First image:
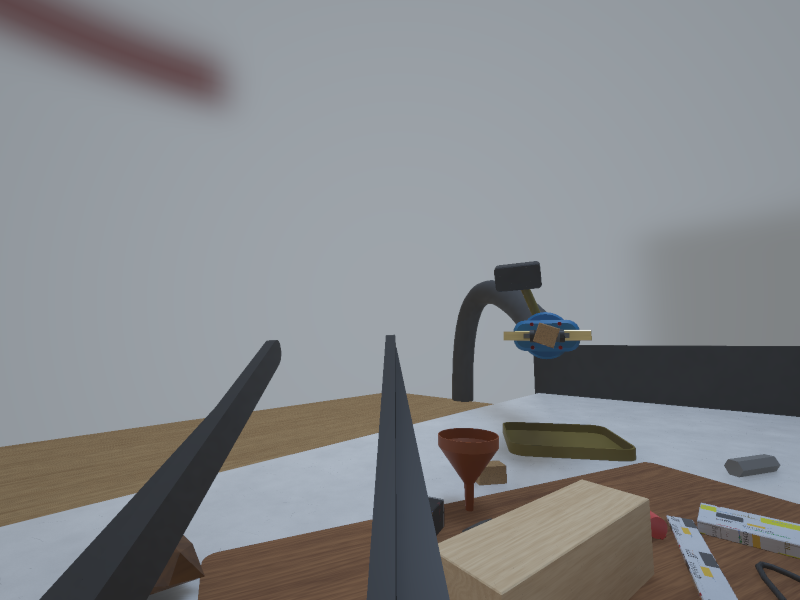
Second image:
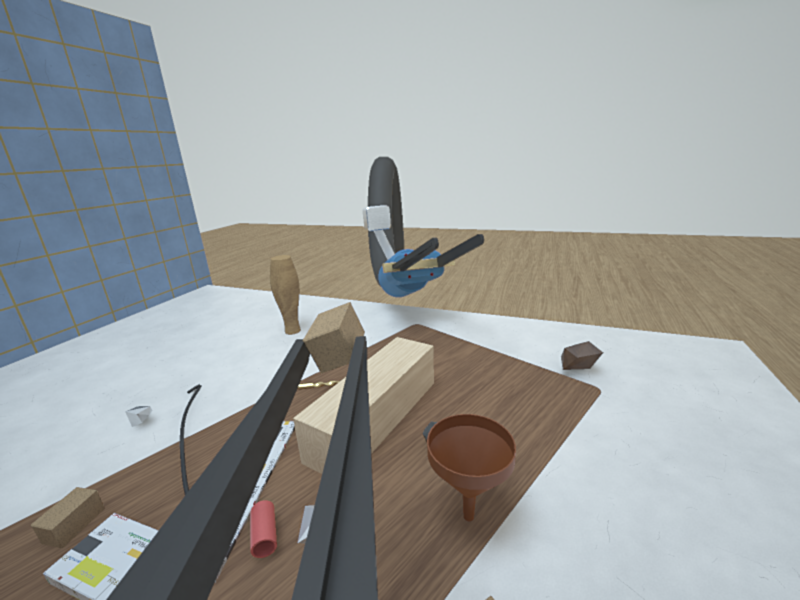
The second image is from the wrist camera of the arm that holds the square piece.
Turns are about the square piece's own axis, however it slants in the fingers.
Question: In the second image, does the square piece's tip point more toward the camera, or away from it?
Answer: Away
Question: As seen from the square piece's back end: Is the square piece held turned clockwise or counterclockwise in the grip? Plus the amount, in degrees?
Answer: 20 deg counterclockwise
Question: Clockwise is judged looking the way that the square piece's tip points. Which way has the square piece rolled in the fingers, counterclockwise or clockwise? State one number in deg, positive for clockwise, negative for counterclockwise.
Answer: -20
